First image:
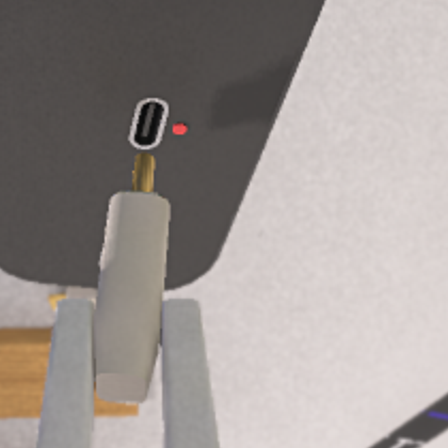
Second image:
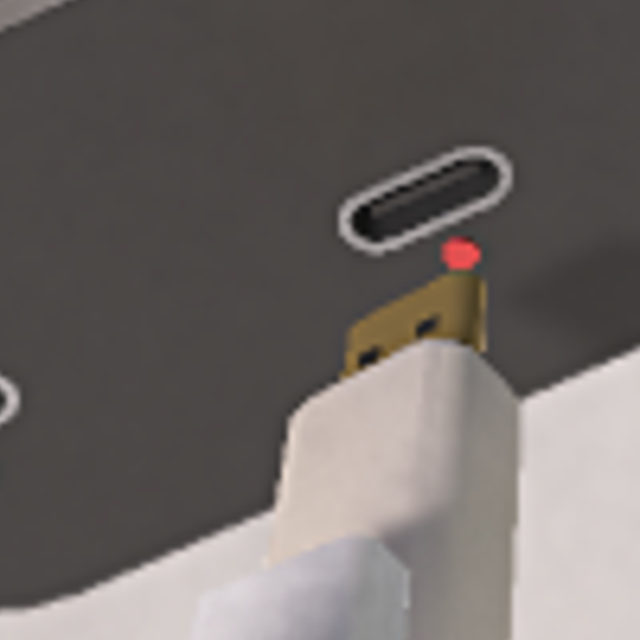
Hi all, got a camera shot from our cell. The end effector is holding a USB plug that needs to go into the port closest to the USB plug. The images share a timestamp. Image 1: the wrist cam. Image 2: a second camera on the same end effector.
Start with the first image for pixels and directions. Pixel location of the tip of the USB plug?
(144, 170)

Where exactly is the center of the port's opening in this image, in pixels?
(148, 124)

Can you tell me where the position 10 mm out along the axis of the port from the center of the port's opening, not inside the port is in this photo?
(150, 178)

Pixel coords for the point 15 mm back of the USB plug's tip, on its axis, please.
(133, 270)

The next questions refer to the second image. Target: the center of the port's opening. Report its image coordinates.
(425, 199)

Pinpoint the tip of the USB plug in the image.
(417, 309)

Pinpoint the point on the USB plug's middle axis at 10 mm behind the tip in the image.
(400, 462)

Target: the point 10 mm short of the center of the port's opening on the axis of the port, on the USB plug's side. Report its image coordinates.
(435, 339)

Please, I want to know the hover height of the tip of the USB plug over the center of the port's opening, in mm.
8.1 mm

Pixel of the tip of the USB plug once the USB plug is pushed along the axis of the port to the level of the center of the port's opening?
(410, 197)

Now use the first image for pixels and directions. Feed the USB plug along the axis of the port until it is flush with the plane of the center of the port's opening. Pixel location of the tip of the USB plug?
(143, 126)

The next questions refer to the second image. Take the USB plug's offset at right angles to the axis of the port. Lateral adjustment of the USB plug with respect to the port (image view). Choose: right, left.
Right

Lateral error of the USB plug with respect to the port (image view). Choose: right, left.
Left

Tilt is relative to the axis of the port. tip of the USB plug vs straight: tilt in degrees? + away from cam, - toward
+2°

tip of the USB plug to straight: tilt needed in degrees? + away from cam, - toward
-2°

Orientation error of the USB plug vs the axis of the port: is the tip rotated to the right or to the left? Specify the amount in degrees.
Right, 8°

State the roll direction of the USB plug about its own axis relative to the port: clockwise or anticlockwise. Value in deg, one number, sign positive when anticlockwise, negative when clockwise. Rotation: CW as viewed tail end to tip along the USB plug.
+9

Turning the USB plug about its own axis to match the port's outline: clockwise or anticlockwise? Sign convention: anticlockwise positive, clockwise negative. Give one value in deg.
-9

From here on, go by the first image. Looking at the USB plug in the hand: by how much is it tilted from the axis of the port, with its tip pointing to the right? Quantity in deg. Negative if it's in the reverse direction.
+6

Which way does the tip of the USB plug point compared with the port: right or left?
Right
